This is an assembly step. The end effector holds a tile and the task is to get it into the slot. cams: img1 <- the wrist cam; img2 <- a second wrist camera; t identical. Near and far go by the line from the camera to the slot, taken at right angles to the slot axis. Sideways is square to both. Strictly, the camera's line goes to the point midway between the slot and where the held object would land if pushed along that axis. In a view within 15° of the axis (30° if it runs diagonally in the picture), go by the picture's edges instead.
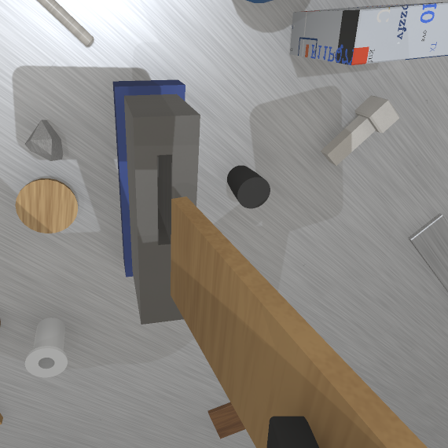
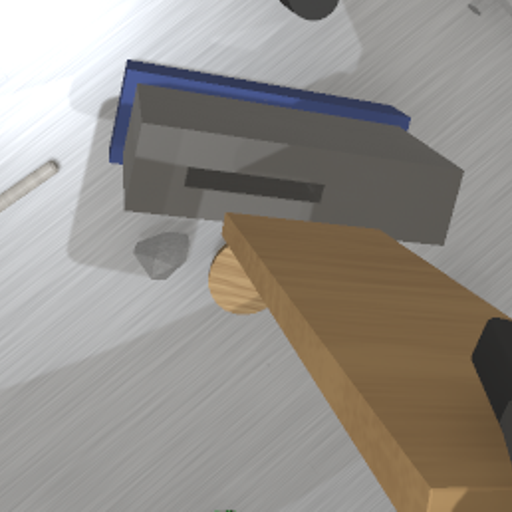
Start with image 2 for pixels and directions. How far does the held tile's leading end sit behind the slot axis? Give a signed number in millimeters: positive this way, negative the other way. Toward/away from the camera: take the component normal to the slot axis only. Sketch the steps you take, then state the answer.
Image 2: tip at [302, 231], slot at [256, 186]
Image 1: tip at [177, 248], slot at [164, 202]
Let g be the gap along the axis, d the offset away from image 2's camera, and s the offset to the right in image 2
s ≈ 4.7 mm
In image 2 it looks 15.9 mm out along the axis: 0.45 g + 0.89 d - 0.03 s = 15.9
In image 1 it looks -1.8 mm across the axis (right is positive): -0.93 d + 0.37 s = -1.8
Solving: g = 28.1 mm, d = 3.8 mm
=> +3.8
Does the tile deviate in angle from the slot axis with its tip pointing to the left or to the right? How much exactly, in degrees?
left, 7 degrees
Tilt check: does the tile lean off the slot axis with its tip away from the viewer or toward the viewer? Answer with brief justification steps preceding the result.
Tip at [302, 231]
50 mm back along its center line: [397, 320]
If it were straight, that would be at [386, 366]
The difference has a component of 29.0 px toward the viewer
At about 4.63 px/mm, that's 29.0 / 4.63 = 6.3 mm
Its back end leans asin(6.3 / 50) = 7° that way, so its tip points away from the viewer
=> away
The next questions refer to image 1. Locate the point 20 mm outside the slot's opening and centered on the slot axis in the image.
[173, 224]
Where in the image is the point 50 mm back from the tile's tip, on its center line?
[245, 345]
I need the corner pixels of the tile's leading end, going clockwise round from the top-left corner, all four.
[171, 198], [186, 196], [183, 291], [170, 294]
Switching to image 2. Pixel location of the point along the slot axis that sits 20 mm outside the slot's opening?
[273, 216]
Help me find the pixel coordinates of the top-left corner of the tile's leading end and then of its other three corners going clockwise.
[225, 211], [378, 229], [375, 250], [221, 234]
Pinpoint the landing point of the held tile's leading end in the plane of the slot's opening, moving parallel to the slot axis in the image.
[275, 187]
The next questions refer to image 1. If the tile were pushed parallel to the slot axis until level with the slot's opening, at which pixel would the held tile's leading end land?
[165, 215]
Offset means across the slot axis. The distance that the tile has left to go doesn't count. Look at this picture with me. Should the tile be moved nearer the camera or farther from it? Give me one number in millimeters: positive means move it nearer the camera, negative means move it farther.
+5.8 mm
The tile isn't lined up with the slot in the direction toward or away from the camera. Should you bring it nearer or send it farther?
Nearer
